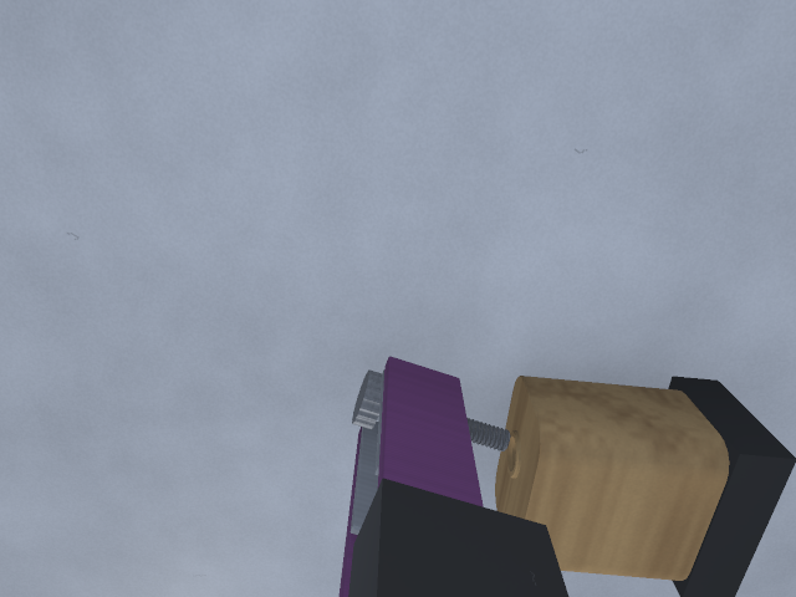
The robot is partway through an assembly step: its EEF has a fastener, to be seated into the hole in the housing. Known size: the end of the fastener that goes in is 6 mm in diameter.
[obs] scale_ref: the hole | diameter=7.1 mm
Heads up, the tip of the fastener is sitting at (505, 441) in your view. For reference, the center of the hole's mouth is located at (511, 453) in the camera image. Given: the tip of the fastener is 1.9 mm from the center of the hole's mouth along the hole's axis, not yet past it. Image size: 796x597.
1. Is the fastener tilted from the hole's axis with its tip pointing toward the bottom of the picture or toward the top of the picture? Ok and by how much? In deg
down, 11 degrees

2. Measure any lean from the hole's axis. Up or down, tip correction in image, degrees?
Up 11°

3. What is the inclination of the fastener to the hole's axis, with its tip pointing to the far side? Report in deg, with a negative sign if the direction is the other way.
9

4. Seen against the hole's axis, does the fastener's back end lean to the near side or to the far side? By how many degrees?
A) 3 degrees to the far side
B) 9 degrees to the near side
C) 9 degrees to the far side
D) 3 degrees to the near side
B
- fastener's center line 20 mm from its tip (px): (435, 419)
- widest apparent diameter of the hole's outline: 27 px
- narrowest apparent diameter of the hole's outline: 6 px
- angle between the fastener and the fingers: 90 degrees
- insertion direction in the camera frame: [1.00, 0.09, 0.02]
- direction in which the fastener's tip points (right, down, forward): [0.94, 0.31, 0.12]
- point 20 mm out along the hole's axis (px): (436, 447)
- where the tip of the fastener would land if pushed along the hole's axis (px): (512, 441)
